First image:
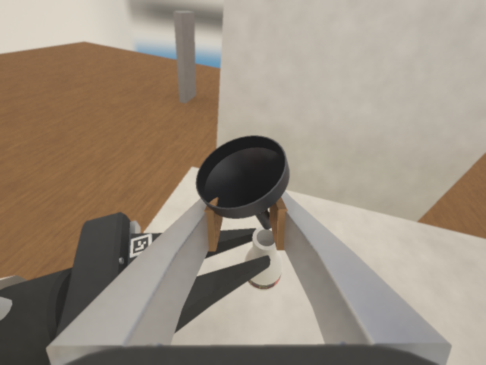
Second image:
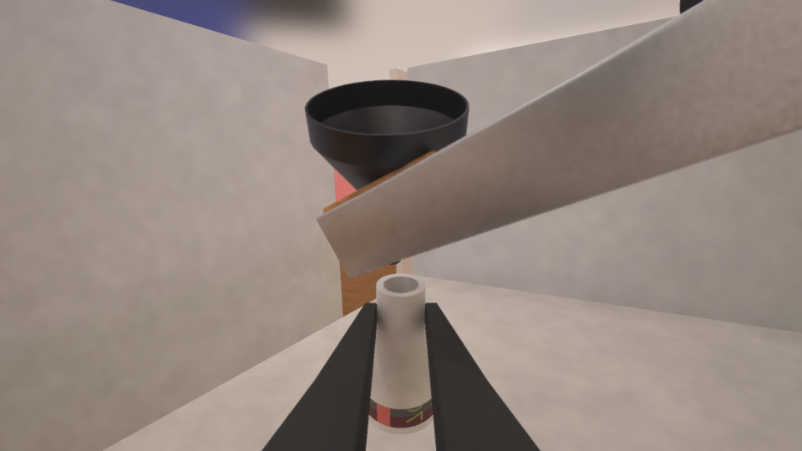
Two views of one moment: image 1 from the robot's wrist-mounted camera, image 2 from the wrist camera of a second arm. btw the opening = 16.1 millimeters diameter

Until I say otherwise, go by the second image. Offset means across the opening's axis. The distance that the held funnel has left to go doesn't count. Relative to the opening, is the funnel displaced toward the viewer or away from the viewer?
Away from the viewer
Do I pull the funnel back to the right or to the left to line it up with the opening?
right
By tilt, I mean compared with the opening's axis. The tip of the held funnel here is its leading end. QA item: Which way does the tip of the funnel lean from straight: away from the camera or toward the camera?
The tip leans 18° away from the camera.
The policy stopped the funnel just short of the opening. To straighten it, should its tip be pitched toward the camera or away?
Its tip should be pitched toward the camera.
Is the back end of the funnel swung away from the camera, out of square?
No
